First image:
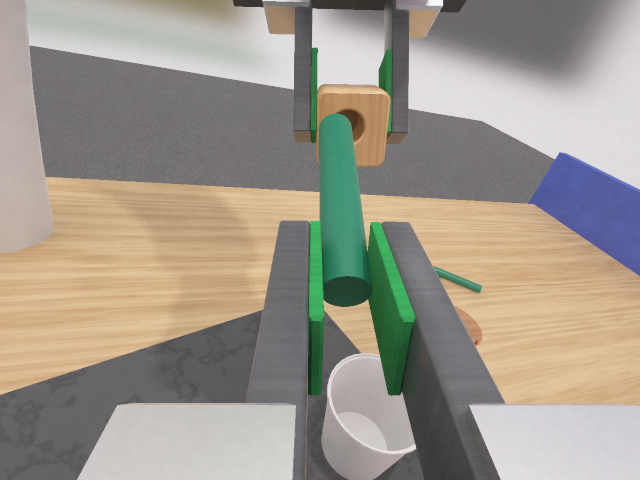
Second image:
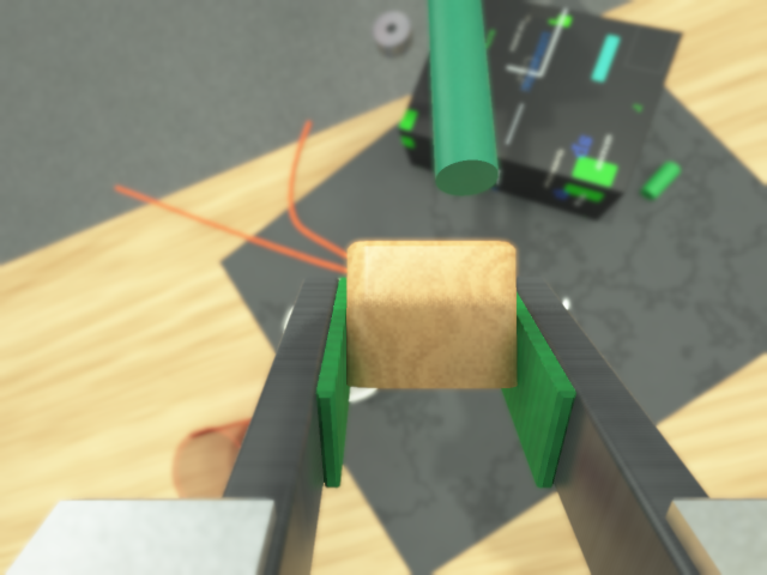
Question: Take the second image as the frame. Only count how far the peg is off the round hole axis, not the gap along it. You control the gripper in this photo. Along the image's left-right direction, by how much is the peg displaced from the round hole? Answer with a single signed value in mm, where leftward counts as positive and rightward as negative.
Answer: -5.0 mm
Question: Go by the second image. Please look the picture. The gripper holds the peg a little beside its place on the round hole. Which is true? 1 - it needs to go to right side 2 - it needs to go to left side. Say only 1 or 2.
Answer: 2
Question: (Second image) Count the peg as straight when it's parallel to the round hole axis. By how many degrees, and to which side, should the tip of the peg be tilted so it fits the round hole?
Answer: 3° to the left
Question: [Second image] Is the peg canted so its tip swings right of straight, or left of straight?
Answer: Right
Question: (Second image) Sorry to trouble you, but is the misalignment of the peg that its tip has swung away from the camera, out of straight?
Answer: No
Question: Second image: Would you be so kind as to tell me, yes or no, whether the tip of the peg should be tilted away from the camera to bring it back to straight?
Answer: Yes
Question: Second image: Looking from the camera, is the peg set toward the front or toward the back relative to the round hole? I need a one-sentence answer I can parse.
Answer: It is set toward the front.
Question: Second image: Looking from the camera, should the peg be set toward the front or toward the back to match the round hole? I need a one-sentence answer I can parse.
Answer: It should be set toward the back.
